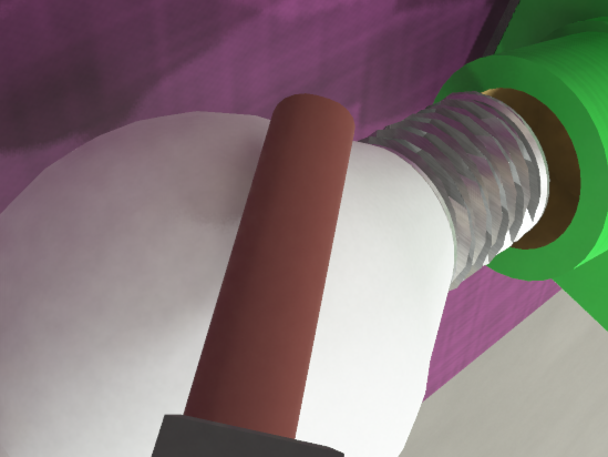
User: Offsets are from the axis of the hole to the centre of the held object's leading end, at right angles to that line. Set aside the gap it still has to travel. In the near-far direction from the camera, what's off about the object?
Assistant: It's too far from the camera.
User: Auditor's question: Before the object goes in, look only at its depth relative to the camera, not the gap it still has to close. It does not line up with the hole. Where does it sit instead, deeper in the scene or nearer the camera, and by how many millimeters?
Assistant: Deeper in the scene, 1 mm
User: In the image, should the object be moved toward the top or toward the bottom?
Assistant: Bottom
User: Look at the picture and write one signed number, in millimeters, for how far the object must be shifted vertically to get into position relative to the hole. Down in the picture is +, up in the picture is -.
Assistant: +2 mm
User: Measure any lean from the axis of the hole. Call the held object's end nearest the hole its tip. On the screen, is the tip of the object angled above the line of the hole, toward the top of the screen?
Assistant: Yes
